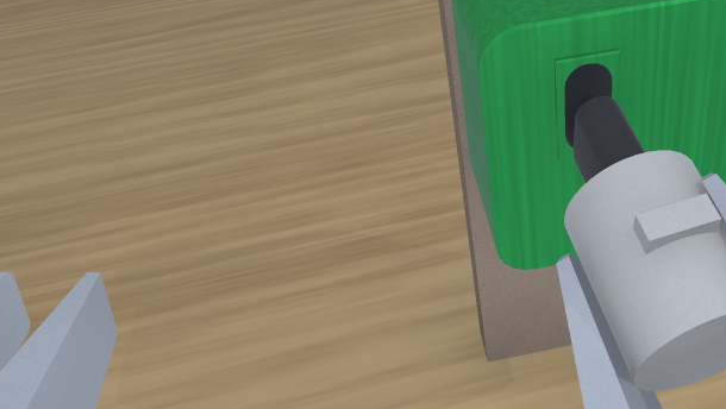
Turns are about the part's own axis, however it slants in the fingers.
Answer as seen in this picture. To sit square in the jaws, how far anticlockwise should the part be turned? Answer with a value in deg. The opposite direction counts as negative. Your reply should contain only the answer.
+27

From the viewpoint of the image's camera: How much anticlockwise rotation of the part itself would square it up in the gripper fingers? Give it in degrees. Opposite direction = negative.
+27
